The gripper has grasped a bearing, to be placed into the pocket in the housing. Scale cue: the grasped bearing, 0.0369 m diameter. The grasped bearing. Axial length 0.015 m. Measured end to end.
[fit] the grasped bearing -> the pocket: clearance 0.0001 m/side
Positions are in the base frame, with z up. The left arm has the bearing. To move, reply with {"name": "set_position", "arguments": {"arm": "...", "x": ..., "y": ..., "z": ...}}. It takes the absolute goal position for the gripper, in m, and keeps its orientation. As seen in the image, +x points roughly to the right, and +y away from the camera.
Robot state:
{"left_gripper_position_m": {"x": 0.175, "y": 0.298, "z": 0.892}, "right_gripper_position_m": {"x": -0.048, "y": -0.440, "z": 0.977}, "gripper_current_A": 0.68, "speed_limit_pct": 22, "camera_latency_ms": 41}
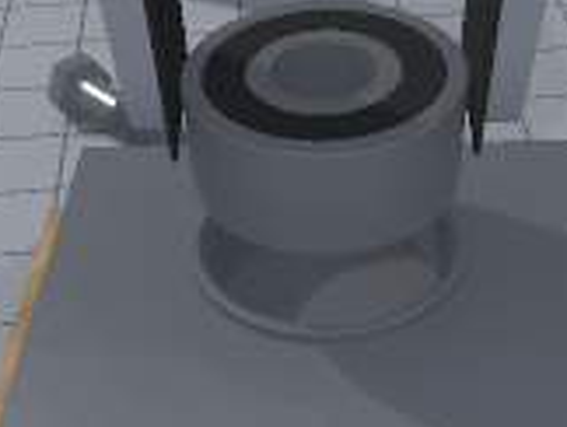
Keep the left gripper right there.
{"name": "set_position", "arguments": {"arm": "left", "x": 0.175, "y": 0.298, "z": 0.892}}
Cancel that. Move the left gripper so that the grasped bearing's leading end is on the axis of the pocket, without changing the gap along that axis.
{"name": "set_position", "arguments": {"arm": "left", "x": 0.175, "y": 0.298, "z": 0.892}}
